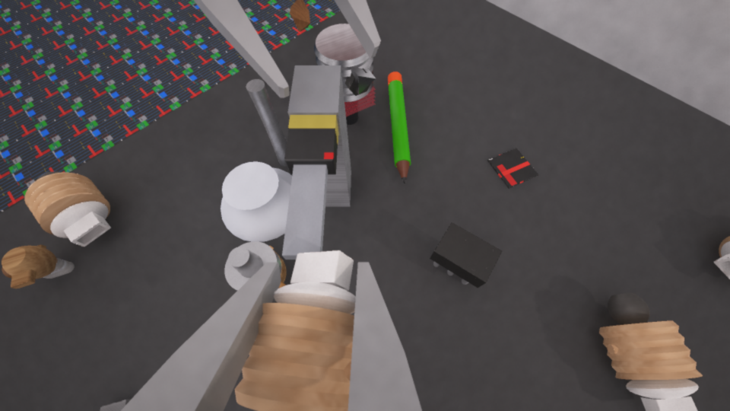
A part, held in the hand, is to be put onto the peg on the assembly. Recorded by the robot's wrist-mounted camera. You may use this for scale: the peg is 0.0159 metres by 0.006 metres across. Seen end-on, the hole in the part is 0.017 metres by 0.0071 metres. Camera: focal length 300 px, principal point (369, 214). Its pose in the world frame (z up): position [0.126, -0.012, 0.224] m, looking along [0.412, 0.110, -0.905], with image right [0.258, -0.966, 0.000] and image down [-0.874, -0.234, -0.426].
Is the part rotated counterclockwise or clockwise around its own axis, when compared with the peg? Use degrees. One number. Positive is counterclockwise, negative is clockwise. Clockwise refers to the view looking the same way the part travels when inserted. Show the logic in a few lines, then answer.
Across its leading end, its midline runs from (305, 257) to (347, 255)
Matched to the peg, that would run from (300, 253) to (351, 259)
So it's rolled about 28° counterclockwise
Answer: 28

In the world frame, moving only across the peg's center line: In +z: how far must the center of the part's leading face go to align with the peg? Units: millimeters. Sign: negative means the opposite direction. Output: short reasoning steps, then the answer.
Move right ≈ -9.6 mm, along [0.25, -0.95, -0.19]
Move away from the camera ≈ 8.4 mm, along [-0.05, 0.18, -0.98]
z: -9.6 × -0.19 + 8.4 × -0.98 = -6.4 mm
Answer: -6.4

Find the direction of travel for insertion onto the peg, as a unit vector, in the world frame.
[0.97, 0.26, 0.00]

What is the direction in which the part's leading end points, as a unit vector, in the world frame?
[0.99, 0.13, -0.04]

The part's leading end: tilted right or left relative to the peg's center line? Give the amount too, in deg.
Right, 8 degrees

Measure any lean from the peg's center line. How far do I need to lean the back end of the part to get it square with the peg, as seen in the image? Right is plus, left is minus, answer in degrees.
8°

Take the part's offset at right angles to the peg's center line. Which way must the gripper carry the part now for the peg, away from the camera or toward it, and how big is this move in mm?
Away from the camera, 8.4 mm.

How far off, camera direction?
8.4 mm too close to the camera.

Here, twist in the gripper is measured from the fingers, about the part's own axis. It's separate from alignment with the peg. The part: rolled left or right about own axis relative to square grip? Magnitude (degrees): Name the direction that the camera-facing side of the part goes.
Left, 28 degrees

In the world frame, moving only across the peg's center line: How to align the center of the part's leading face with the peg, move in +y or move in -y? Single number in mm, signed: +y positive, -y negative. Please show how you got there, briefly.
Move right ≈ -9.6 mm, along [0.25, -0.95, -0.19]
Move away from the camera ≈ 8.4 mm, along [-0.05, 0.18, -0.98]
y: -9.6 × -0.95 + 8.4 × 0.18 = 10.6 mm
Answer: 10.6

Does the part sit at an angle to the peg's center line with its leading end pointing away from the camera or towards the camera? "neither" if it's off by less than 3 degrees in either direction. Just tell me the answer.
neither

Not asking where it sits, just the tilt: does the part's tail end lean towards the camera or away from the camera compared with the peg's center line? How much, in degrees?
Towards, 1 degree

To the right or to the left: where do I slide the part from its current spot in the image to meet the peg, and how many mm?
To the left, 9.6 mm

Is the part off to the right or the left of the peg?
It's off to the right.

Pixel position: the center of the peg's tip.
(302, 257)

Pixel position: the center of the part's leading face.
(325, 256)

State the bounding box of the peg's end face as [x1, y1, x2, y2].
[282, 255, 321, 259]

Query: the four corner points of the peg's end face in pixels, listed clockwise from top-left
(282, 255), (319, 255), (321, 259), (285, 259)

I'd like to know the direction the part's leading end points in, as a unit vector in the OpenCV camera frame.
[0.13, -0.88, 0.45]

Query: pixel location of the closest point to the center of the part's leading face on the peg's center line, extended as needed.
(301, 261)

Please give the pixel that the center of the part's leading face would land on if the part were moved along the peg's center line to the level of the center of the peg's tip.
(325, 252)
